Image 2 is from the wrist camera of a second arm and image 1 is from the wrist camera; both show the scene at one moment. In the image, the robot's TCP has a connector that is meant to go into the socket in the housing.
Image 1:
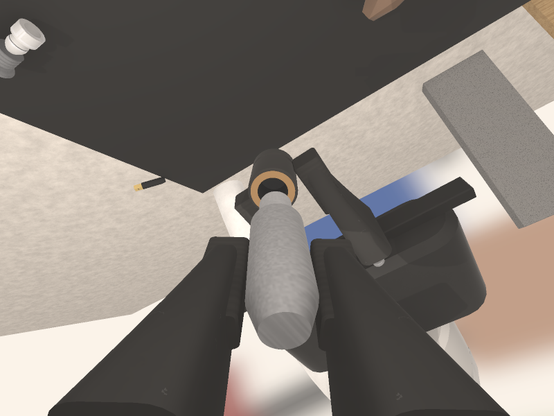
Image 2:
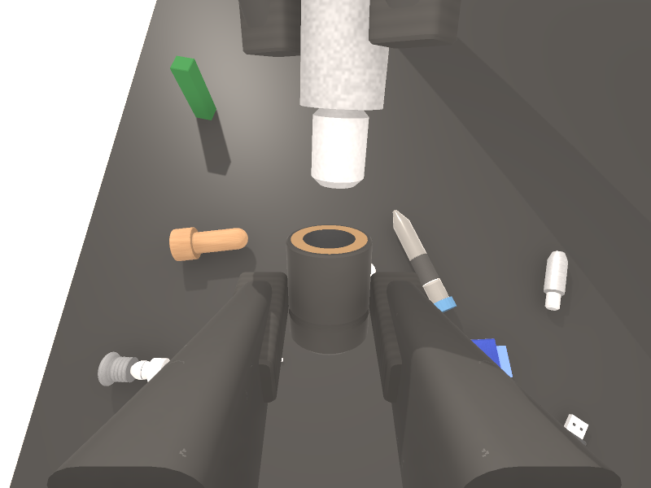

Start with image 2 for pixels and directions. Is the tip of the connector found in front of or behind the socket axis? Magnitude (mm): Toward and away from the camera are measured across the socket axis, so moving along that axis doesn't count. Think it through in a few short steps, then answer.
Image 2: tip at (337, 183), socket at (329, 238)
Image 1: tip at (275, 203), socket at (272, 191)
Let g be the gap along the axis, d the offset away from image 2's camera, and s the offset to the right in image 2
s ≈ 1.5 mm
In image 2 it looks 10.6 mm out along the axis: 0.93 g + 0.37 d = 10.6
In image 1 it looks 3.7 mm out along the axis: 0.42 g - 0.73 d - 0.53 s = 3.7
Solving: g = 11.3 mm, d = 0.3 mm
Answer: 0.3 mm behind

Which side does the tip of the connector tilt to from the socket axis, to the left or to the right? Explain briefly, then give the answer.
Tip at (337, 183)
20 mm back along its center line: (343, 69)
If it were straight, that would be at (338, 69)
The difference has a component of 4.8 px to the right
At about 5.83 px/mm, that's 4.8 / 5.83 = 0.8 mm
Its rear end leans asin(0.8 / 20) = 2° that way, so its tip points to the left
Answer: Left

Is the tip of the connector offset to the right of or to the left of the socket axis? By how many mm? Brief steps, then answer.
Tip at (337, 183), socket at (329, 238)
Gap along the axis ≈ 11.2 mm
Pushed straight in, it lands at (336, 237)
Its miss has a component of 7.3 px to the right
Scale that way ≈ 4.88 px/mm
Offset = 7.3 / 4.88 = 1.5 mm
Answer: 1.5 mm right
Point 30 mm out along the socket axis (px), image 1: (270, 239)
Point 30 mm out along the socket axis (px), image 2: (329, 77)
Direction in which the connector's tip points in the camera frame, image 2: [-0.04, 0.91, 0.41]
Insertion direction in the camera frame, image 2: [0.00, 0.92, 0.38]
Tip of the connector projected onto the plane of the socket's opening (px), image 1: (275, 189)
